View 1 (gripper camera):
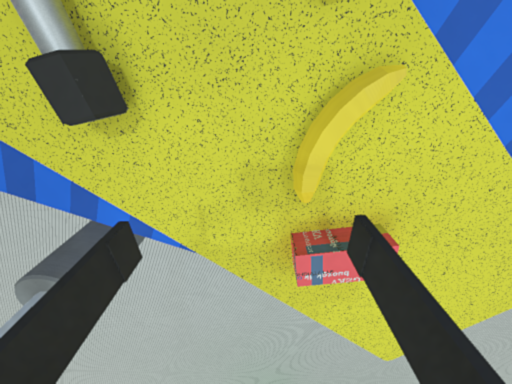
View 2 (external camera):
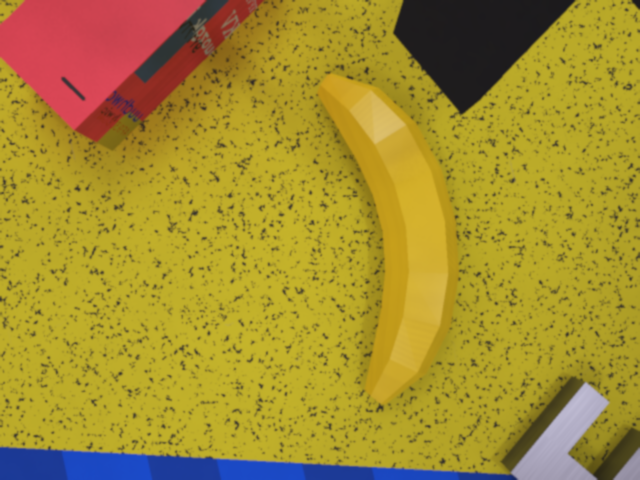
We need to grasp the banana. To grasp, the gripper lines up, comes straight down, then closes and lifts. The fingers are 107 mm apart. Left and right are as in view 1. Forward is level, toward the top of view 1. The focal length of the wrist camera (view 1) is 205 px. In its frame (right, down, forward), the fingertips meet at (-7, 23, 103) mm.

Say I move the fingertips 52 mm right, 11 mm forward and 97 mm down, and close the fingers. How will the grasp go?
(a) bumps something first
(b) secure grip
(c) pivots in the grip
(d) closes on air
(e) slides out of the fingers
b

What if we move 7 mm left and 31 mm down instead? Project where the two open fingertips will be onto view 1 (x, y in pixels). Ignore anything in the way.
(151, 207) and (320, 202)

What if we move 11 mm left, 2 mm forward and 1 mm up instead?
(112, 238) and (328, 232)
